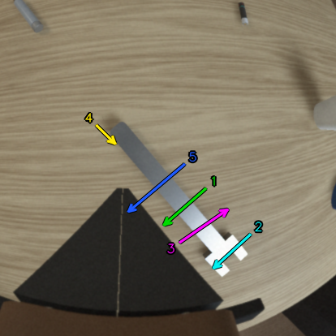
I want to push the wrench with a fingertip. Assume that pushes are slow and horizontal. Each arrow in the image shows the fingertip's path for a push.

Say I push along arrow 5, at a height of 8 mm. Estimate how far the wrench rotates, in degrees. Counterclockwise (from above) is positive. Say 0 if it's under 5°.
30
